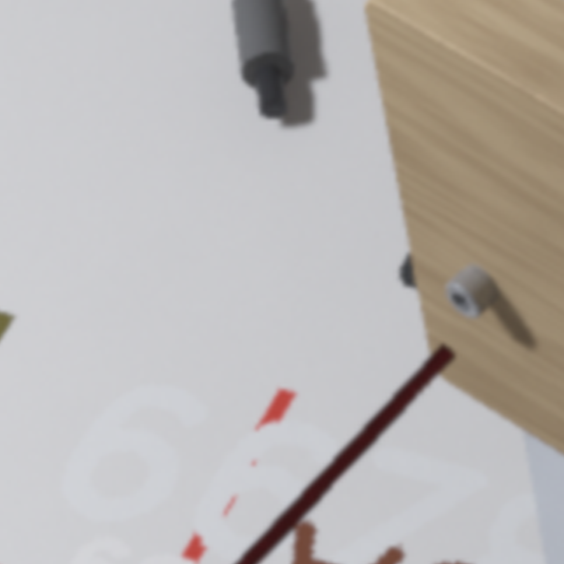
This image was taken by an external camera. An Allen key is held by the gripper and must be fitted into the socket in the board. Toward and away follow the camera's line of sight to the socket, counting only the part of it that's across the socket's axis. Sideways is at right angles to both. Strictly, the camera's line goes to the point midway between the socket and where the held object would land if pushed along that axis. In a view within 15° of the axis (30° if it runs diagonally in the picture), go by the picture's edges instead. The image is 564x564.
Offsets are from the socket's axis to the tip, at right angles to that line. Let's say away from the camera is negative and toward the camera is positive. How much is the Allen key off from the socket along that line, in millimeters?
+2.7 mm
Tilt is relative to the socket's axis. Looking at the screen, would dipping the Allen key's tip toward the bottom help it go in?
Yes
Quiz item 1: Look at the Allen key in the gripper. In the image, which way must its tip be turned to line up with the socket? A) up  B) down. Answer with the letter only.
B
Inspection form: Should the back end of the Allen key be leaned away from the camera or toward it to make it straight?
The back end should be leaned 9.6° toward the camera.
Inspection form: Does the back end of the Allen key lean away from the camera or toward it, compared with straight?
The back end leans 9.6° away from the camera.
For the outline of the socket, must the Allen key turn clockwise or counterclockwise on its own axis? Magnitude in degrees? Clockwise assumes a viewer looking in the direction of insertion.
Unclear from this view: probably between 21.0° clockwise and 53.0° counterclockwise. I'd look again from closer, or from another side.
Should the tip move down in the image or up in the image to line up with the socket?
up
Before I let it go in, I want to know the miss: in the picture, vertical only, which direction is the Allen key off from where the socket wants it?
Down
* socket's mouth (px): (460, 302)
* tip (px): (449, 350)
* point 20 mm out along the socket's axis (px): (368, 388)
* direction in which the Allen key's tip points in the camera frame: [0.64, -0.67, 0.38]
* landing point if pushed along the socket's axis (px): (485, 316)
